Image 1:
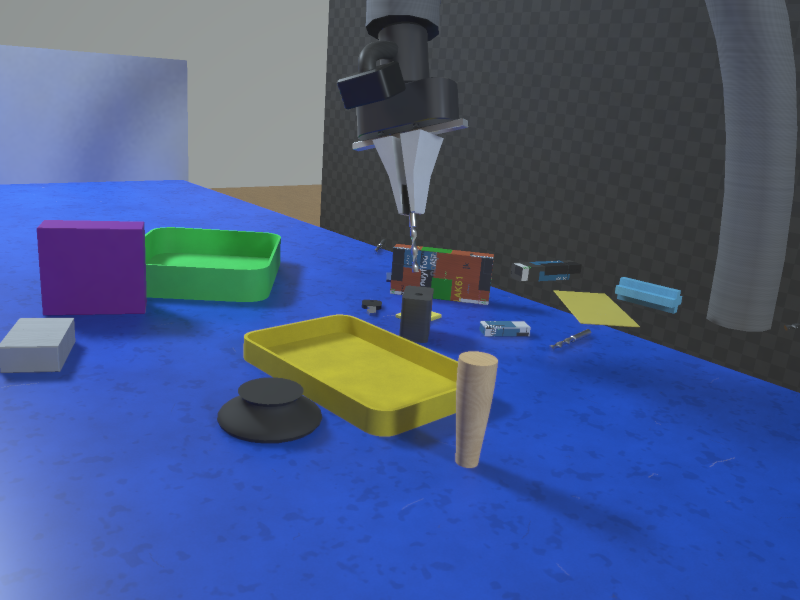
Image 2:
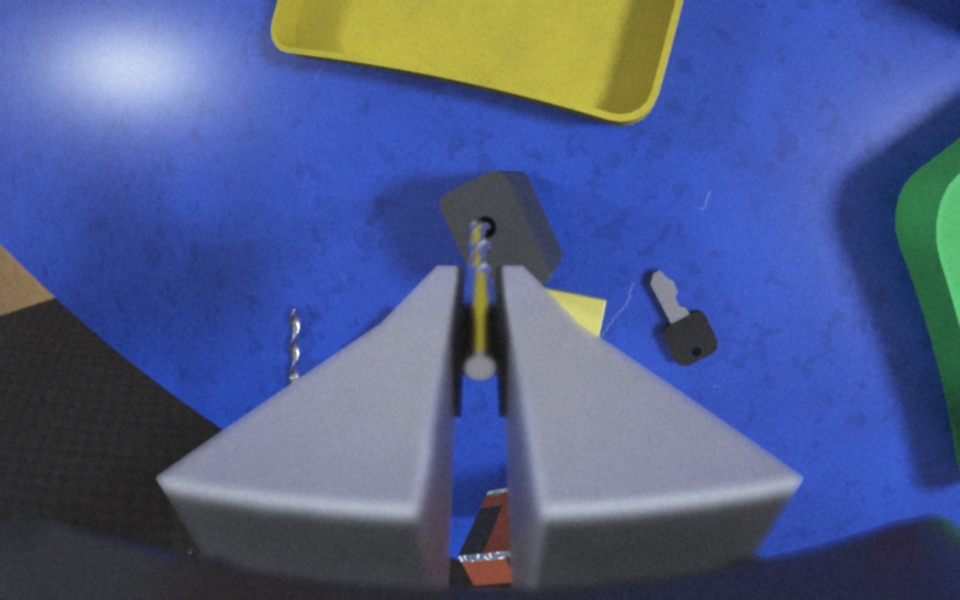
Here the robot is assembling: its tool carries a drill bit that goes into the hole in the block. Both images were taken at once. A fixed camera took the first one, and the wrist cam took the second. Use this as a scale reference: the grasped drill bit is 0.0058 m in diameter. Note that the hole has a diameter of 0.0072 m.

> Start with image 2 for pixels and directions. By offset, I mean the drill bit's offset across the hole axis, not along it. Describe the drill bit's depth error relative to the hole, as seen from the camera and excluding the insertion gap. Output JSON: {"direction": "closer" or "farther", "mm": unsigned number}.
{"direction": "closer", "mm": 4.4}
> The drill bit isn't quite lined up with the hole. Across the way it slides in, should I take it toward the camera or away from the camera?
away
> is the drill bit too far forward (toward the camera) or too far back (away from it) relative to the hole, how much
too far forward, 4.4 mm
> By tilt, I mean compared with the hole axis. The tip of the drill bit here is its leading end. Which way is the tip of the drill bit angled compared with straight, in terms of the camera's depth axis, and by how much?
Away from the camera, 10°
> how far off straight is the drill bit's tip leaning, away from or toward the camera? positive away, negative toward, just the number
+10°
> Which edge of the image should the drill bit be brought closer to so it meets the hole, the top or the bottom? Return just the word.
bottom
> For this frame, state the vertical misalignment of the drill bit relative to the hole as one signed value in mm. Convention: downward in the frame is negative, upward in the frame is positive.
+1.1 mm
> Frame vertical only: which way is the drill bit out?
Toward the top
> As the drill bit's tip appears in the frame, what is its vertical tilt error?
Tip tilted up
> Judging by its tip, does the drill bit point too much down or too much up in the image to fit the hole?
up
